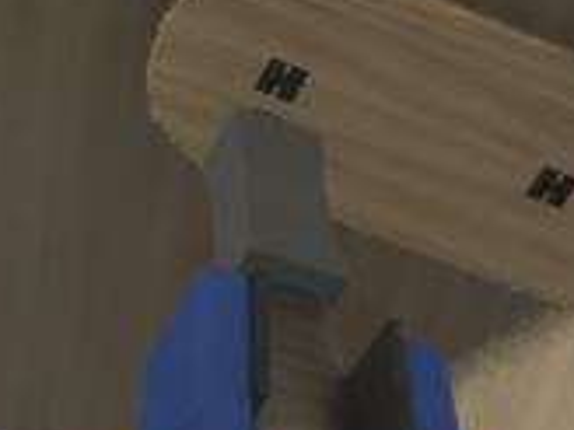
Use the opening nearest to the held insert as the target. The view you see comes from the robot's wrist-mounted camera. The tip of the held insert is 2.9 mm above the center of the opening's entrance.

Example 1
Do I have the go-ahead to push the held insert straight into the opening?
No. Swing the held insert's rear end 3.8° left and 2.2° toward the camera, pivoting on its tip. Move the held insert 3 mm right and 3 mm toward the camera. Then push it straight in.
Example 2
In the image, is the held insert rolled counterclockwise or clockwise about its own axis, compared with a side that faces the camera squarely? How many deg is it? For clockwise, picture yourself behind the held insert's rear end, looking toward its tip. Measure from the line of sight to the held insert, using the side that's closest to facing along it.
31.2° clockwise
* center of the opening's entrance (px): [281, 80]
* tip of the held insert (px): [257, 117]
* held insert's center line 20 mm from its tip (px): [273, 237]
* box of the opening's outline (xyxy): [255, 60, 307, 100]
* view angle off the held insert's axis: 37.0°
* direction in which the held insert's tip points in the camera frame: [0.01, -0.48, 0.88]
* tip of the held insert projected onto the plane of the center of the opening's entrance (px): [256, 103]
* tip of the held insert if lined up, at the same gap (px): [282, 95]
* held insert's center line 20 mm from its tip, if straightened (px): [259, 232]
